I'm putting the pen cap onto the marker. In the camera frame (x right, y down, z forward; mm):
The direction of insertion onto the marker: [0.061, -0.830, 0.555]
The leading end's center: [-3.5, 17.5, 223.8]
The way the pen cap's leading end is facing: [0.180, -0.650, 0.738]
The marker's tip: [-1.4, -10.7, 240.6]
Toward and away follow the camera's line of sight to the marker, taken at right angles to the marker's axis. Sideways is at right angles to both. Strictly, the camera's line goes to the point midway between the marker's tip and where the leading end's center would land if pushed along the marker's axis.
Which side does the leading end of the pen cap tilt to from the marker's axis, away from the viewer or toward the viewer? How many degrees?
Away, 14 degrees

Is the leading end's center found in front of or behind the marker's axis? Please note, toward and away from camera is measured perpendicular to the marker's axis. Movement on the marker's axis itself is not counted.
Behind

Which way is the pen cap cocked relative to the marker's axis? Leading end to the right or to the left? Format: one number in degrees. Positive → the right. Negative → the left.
8
